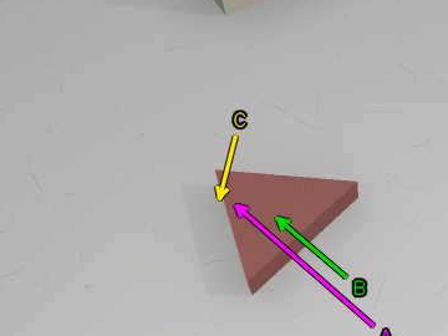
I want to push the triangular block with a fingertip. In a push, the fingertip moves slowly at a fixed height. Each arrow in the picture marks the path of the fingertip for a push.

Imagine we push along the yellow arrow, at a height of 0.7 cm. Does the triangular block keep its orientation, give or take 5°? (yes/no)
no
